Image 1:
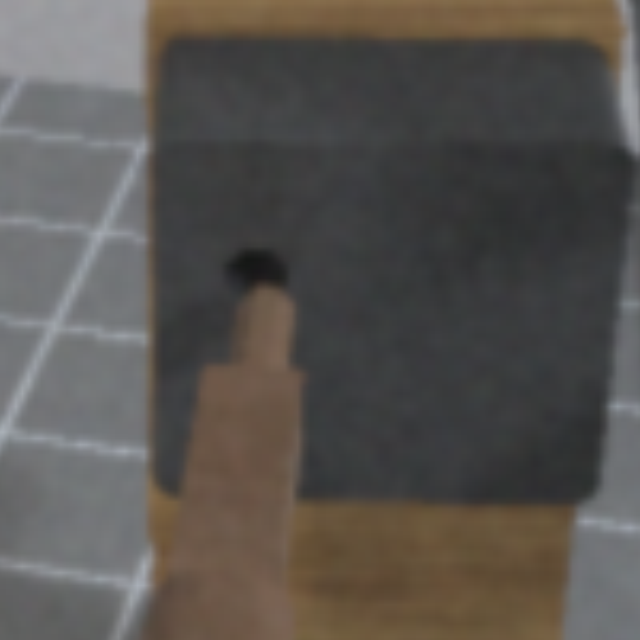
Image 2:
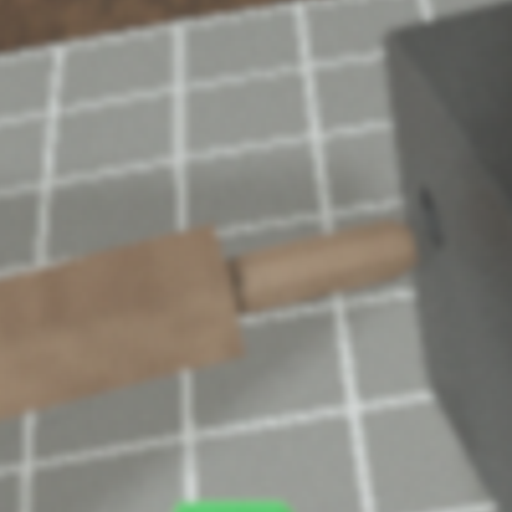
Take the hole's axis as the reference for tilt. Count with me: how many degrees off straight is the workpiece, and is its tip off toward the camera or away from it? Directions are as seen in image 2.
4 degrees, toward the camera.
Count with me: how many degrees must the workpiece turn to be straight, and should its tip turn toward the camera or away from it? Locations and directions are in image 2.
4 degrees, away from the camera.
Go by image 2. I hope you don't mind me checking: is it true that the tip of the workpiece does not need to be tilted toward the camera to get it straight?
Yes
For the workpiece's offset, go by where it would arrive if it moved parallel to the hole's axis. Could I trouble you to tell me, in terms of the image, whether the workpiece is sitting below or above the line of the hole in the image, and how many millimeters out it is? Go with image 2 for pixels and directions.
Below, 2 mm
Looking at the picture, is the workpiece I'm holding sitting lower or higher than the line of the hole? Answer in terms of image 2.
lower
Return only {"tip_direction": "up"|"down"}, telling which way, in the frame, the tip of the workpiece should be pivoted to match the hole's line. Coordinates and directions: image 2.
{"tip_direction": "up"}
